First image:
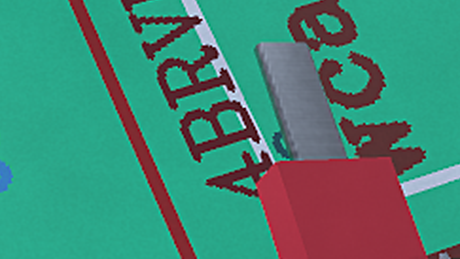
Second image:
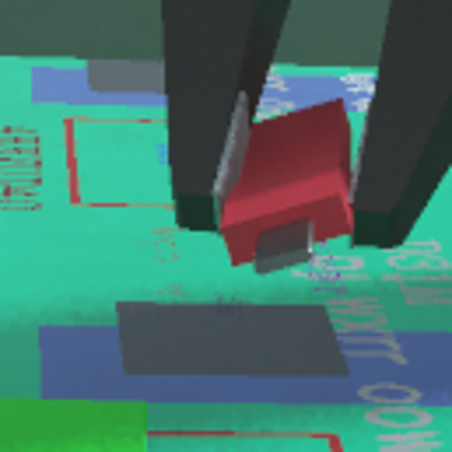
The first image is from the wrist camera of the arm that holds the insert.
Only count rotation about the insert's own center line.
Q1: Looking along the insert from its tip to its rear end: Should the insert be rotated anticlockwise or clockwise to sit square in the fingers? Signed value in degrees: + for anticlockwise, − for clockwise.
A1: -20

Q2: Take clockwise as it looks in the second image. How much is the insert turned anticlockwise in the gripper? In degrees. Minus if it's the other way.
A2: 20

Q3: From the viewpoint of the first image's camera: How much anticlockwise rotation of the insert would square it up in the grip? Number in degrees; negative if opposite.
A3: 20
